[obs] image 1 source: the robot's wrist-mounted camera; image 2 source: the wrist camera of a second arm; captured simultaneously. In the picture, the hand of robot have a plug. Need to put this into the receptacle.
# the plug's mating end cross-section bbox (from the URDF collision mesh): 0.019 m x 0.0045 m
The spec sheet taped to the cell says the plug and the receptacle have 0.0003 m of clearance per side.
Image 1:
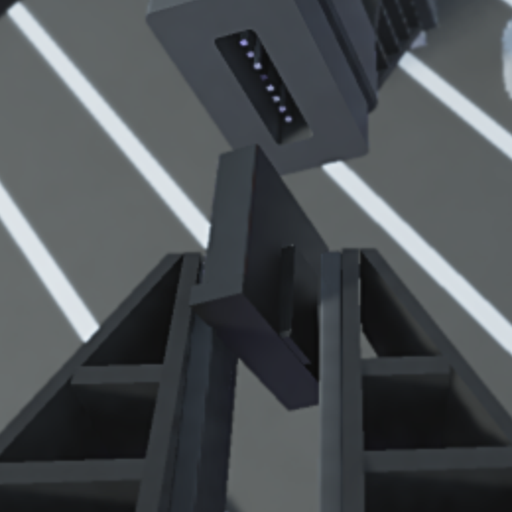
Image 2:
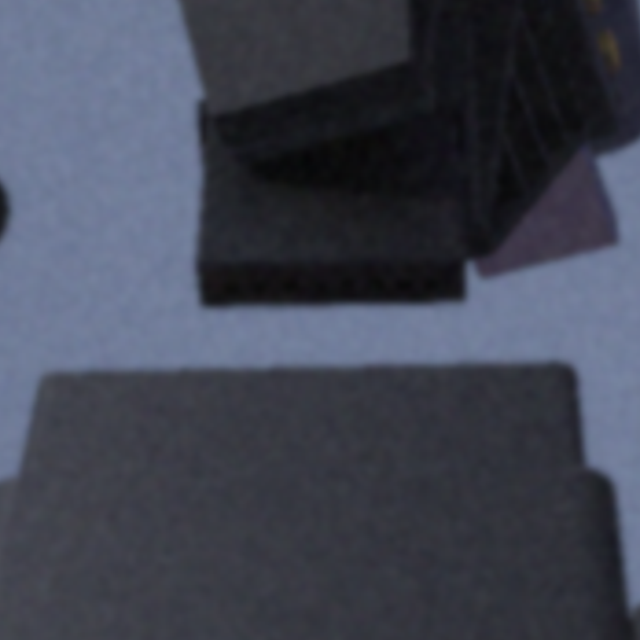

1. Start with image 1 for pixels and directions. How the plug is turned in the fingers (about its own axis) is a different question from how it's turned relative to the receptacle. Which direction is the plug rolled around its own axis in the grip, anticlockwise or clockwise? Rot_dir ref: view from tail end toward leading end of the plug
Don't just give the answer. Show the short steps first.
Across its leading end, its midline runs from (258, 208) to (296, 198)
Square in the fingers, that would run from (256, 203) to (298, 202)
So it's rolled about 20° anticlockwise
So: anticlockwise
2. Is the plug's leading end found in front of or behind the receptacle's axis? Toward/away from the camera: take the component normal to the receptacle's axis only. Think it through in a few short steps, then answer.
Image 1: leading end at (277, 203), receptacle at (266, 91)
Image 2: leading end at (333, 286), receptacle at (318, 460)
Let g be the gap along the axis, d the offset away from image 1's camera, and s the offset to the right in image 1
s ≈ 2.1 mm
In image 1 it looks 12.0 mm out along the axis: 0.71 g + 0.71 d - 0.01 s = 12.0
In image 2 it looks 0.3 mm across the axis (right is positive): 0.85 d + 0.53 s = 0.3
Solving: g = 17.9 mm, d = -1.0 mm
So: in front
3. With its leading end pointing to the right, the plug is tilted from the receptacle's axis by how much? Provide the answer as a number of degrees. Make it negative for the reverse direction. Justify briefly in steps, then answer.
Leading end at (277, 203)
10 mm back along its center line: (272, 280)
If it were straight, that would be at (273, 282)
The difference has a component of 0.7 px to the left
At about 10.07 px/mm, that's 0.7 / 10.07 = 0.1 mm
Its tail end leans asin(0.1 / 10) = 1° that way, so its leading end points to the right
So: 1
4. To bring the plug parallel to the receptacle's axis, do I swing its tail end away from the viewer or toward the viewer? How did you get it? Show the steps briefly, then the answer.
If it were straight, the plug would be seen about 52° from end-on
It's seen about 50° from end-on
Its tail end leans 52 - 50 = 2° toward the viewer, so its leading end points away from the viewer
So: away
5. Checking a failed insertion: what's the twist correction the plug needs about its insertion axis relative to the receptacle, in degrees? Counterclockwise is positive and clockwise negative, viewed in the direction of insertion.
-2°
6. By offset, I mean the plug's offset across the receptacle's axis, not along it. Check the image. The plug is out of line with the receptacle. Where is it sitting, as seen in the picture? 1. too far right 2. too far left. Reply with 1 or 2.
1
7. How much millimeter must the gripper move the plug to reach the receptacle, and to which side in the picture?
2.1 mm to the left
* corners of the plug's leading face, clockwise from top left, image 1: (217, 152), (257, 140), (330, 248), (294, 257)
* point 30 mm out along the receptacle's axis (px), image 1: (249, 304)
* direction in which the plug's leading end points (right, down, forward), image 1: [-0.03, -0.69, 0.72]
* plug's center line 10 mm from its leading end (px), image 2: (332, 194)
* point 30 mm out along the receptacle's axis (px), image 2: (335, 151)
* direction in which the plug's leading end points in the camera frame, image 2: [0.07, 0.71, -0.70]
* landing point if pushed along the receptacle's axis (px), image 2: (322, 484)
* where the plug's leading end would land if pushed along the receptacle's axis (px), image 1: (284, 87)
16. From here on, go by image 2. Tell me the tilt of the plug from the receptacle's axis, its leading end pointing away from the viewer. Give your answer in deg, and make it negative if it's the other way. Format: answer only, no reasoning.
-1
